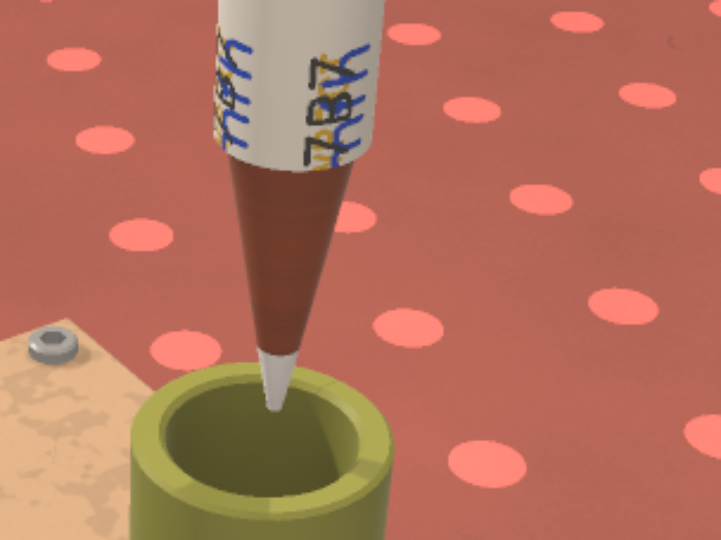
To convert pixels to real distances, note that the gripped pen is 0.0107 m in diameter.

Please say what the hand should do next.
It's lined up and straight, so guide it straight in.
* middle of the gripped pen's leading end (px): [274, 407]
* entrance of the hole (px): [262, 433]
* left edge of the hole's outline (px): [165, 426]
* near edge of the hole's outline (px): [258, 492]
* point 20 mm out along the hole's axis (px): [275, 201]
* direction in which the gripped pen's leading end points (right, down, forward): [0.00, 0.82, 0.57]
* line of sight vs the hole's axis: 54°
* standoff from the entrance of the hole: 3 mm
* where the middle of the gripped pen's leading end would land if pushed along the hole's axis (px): [272, 435]
